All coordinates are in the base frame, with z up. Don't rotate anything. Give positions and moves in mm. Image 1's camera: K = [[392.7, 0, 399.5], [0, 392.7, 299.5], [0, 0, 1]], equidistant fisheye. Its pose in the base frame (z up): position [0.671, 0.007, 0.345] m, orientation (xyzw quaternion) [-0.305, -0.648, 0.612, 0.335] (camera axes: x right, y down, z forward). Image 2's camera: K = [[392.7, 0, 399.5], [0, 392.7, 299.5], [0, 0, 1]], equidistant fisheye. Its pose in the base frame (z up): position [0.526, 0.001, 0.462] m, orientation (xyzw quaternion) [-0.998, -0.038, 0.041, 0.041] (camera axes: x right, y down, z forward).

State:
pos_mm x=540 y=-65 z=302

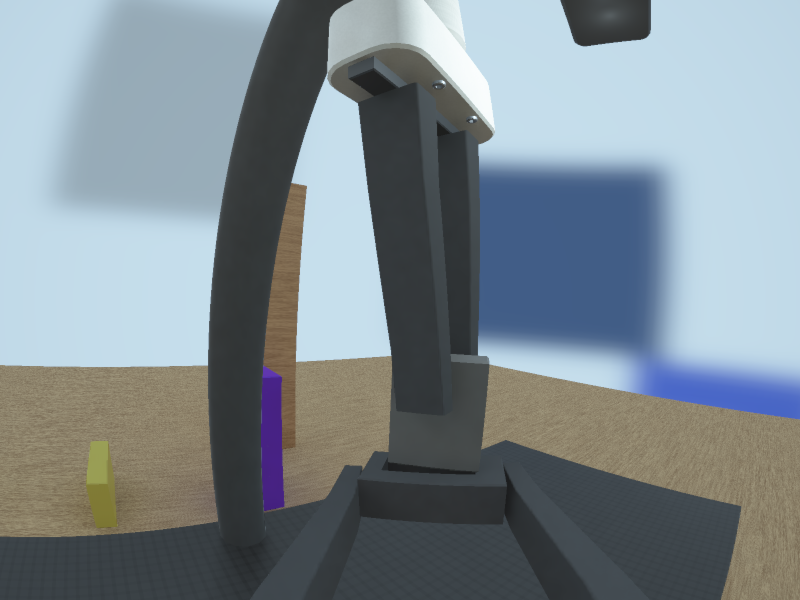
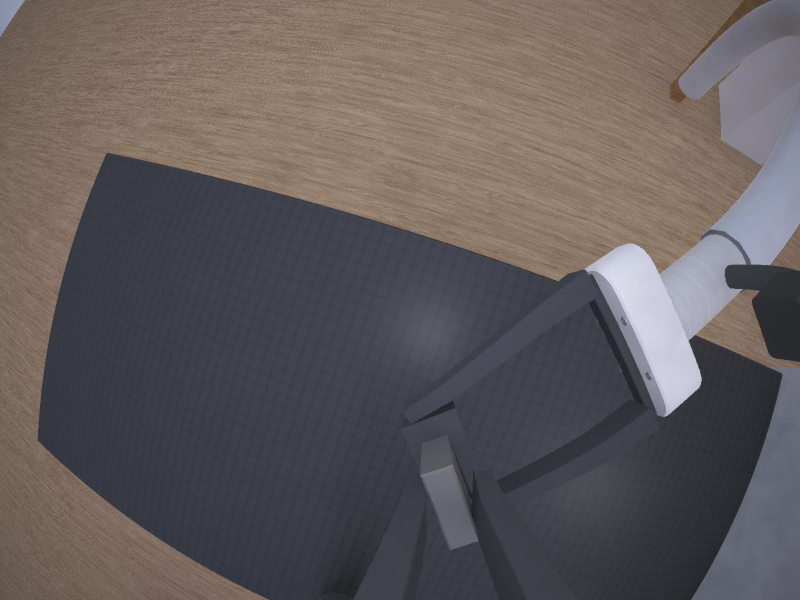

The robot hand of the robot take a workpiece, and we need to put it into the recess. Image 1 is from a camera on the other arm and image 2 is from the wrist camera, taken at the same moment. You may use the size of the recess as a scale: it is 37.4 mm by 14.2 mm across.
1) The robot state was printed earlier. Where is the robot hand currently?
x=540 y=-65 z=302

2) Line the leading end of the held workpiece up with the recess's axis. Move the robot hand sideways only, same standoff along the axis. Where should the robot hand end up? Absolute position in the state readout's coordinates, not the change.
x=541 y=-67 z=302
